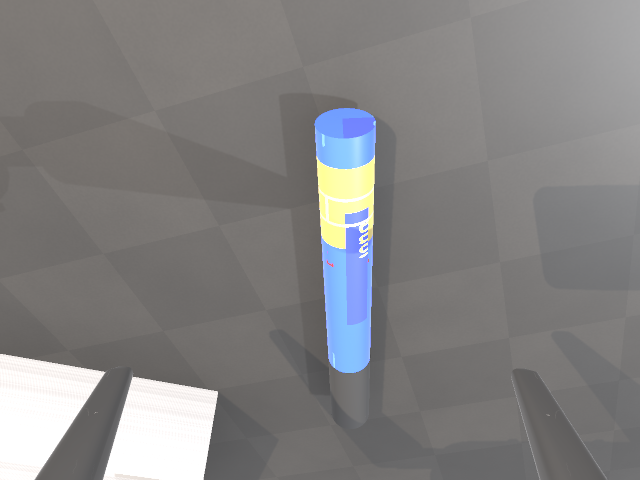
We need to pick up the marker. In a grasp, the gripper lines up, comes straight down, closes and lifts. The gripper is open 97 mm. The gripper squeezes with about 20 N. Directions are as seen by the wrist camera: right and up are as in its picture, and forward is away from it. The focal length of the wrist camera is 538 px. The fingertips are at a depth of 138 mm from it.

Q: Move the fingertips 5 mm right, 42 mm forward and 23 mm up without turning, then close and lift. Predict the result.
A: It's held firmly, and lifts cleanly.

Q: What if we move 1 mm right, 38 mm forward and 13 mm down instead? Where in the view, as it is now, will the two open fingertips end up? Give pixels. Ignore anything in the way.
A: (176, 382) and (472, 384)

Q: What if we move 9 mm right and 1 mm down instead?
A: (165, 373) and (544, 375)
